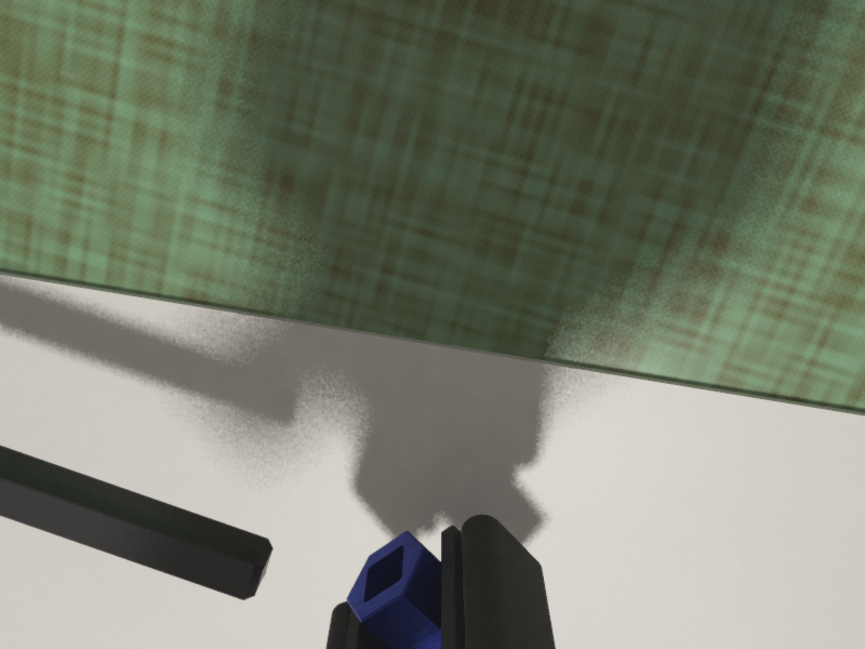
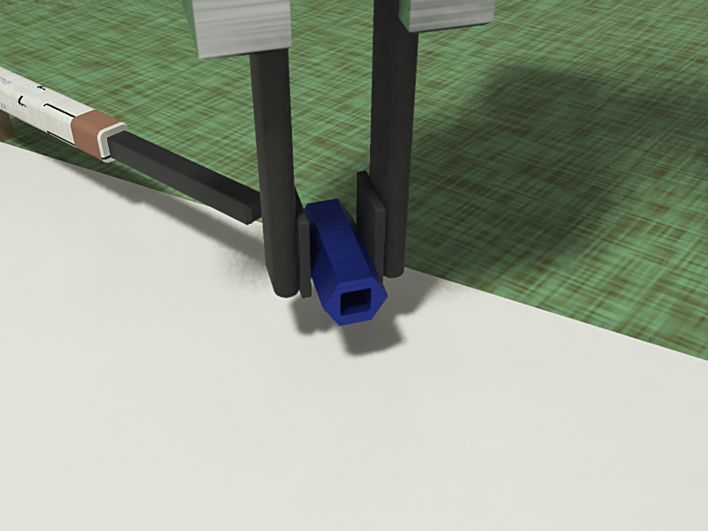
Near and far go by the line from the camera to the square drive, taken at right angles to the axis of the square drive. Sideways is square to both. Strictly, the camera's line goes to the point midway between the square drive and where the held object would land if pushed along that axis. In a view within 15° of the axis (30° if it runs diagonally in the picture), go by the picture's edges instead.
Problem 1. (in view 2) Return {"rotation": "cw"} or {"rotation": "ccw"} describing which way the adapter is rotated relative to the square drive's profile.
{"rotation": "ccw"}
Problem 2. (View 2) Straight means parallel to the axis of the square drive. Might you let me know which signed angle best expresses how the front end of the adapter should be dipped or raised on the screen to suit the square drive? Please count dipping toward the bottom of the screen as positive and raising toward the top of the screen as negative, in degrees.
+27°
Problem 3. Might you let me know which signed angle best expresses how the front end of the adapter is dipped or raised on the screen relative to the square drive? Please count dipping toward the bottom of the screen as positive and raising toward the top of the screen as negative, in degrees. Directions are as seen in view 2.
-27°
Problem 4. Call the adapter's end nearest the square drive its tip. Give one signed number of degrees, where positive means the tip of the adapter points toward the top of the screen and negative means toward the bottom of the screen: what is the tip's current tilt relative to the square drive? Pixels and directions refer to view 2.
27
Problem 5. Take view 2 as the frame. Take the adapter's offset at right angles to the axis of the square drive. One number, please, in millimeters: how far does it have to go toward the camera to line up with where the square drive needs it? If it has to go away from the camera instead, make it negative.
+4.7 mm
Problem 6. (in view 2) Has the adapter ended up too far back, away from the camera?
Yes
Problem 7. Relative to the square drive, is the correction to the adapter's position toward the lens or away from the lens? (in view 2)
Toward the lens
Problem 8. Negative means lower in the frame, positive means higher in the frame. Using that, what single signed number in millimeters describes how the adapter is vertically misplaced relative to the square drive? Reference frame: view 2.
+4.2 mm
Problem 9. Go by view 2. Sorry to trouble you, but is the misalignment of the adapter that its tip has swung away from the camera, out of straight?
Yes
